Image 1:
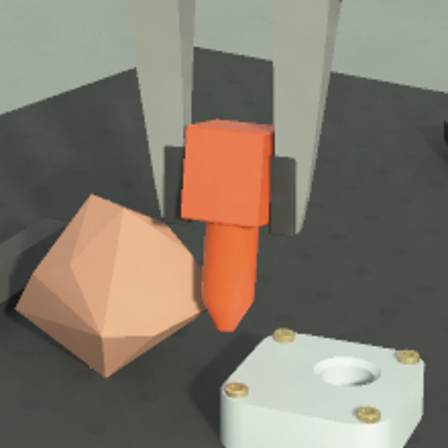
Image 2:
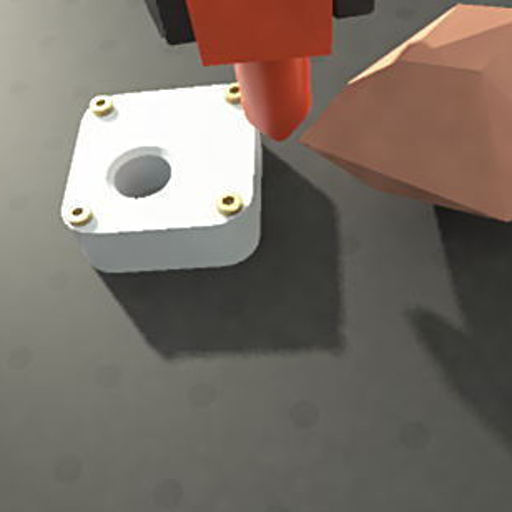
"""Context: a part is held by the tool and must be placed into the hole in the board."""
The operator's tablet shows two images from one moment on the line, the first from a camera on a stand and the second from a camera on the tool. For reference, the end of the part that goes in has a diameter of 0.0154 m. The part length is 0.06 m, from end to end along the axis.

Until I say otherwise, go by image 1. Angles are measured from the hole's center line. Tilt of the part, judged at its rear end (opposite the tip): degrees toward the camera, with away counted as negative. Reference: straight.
-11°
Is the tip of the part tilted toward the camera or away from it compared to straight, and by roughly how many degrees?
Toward the camera, 11°
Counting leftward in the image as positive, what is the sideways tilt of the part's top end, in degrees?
-3°
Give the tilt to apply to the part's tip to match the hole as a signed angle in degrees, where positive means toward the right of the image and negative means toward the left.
+3°
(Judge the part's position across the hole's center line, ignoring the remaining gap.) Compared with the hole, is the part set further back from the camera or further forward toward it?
Further back
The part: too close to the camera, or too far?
Too far
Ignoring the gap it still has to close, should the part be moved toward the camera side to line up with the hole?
Yes
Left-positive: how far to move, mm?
-35.3 mm
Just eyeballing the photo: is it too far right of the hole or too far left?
It's too far left.
